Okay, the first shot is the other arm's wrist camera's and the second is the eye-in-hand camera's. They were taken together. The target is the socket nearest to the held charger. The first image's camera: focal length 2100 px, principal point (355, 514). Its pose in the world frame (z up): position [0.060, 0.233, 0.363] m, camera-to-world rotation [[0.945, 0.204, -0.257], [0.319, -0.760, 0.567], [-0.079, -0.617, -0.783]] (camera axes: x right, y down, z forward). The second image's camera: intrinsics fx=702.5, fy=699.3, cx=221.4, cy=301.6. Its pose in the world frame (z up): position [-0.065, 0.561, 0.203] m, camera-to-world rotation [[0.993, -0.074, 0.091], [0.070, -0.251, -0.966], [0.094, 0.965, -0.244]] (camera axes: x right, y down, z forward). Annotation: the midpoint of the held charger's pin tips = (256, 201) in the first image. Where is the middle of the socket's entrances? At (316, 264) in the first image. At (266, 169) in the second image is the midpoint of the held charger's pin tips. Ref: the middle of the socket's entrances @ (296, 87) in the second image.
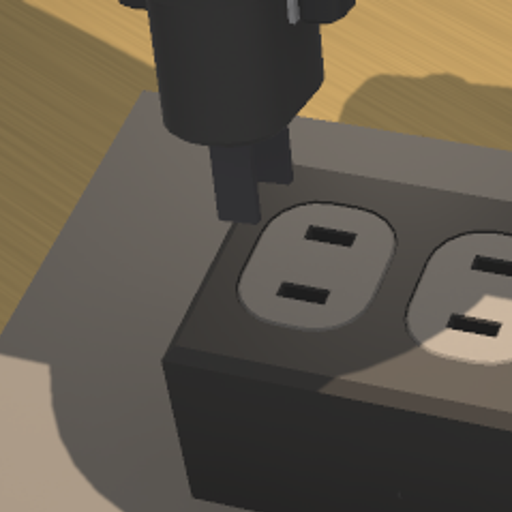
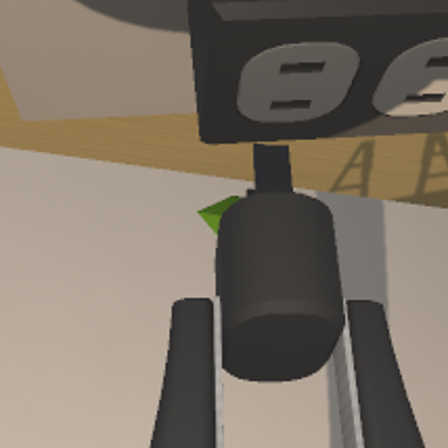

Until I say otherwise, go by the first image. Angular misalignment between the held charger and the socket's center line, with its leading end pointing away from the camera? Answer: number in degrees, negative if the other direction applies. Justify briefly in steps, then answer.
If it were straight, the held charger would be seen about 47° from end-on
It's seen about 63° from end-on
Its rear end leans 63 - 47 = 16° further from the camera, so its leading end points nearer to the camera
Answer: -16
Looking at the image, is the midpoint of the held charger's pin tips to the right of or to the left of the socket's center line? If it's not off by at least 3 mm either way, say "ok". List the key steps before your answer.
Leading end at (256, 201), socket at (316, 264)
Gap along the axis ≈ 14.8 mm
Pushed straight in, it lands at (267, 271)
Its miss has a component of 49.6 px to the left
Scale that way ≈ 6.48 px/mm
Offset = 49.6 / 6.48 = 7.7 mm
Answer: left
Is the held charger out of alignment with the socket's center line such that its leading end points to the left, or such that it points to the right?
left
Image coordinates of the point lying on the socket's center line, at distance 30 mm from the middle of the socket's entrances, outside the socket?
(297, 115)
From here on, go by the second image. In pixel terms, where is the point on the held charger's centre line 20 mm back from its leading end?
(272, 258)
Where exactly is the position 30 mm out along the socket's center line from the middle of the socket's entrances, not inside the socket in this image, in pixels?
(316, 236)
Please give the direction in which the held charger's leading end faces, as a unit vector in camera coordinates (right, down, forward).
[-0.02, -0.87, 0.49]
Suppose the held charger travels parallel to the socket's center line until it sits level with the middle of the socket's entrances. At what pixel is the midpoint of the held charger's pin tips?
(257, 98)
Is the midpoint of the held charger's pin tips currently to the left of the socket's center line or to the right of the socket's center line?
left
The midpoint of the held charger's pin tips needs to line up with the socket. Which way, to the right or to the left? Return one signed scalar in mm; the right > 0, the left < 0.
7.4
